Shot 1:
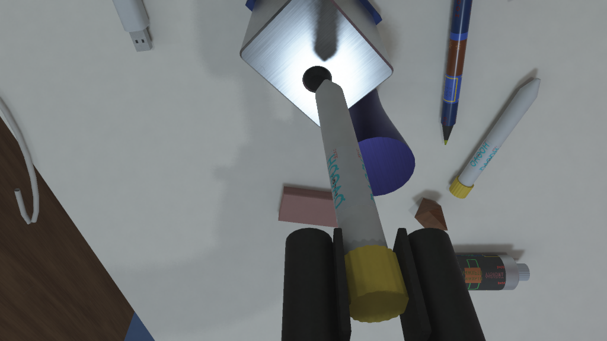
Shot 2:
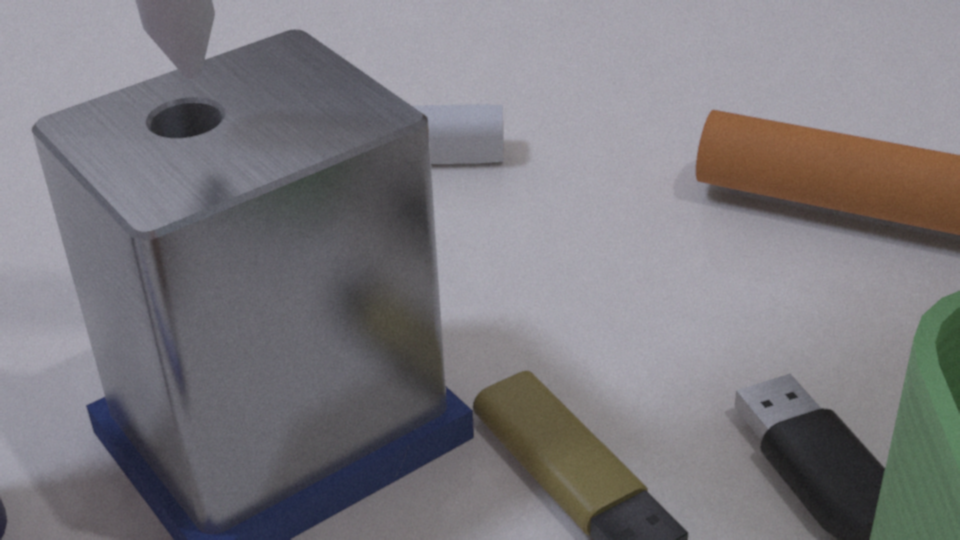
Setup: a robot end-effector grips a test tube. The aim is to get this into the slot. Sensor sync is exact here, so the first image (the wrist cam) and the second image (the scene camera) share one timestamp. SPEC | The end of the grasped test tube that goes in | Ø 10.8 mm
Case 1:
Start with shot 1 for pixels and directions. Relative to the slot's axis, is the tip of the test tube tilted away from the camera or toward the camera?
toward

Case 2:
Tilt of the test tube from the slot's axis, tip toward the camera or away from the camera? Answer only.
toward

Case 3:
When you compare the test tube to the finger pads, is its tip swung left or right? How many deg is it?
left, 4 degrees

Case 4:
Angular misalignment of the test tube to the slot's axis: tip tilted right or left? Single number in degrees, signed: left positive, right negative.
4

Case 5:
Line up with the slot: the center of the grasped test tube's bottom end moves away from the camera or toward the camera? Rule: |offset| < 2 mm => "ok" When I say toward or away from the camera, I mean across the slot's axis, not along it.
away

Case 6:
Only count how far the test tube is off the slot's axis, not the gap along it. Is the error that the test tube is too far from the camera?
No

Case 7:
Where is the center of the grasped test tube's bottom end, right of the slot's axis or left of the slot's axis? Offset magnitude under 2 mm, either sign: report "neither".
right

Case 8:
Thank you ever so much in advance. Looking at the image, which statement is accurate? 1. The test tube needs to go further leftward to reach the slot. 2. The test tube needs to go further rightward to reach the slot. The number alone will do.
1
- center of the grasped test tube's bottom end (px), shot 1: (326, 82)
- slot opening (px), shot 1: (317, 79)
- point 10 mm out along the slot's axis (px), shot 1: (317, 91)
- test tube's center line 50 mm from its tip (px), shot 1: (345, 165)
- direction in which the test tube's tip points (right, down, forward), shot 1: [-0.07, -0.66, 0.74]
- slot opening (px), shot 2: (185, 117)
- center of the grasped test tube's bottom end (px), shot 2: (192, 73)
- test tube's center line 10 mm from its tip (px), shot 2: (178, 17)
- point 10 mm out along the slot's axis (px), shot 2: (174, 61)
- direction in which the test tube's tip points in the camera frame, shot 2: [0.07, 0.75, 0.66]
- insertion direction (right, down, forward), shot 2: [0.03, 0.79, 0.61]
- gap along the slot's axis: 9.8 mm
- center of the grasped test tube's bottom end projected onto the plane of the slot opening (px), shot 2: (203, 129)
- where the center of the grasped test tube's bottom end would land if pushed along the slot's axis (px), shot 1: (325, 71)
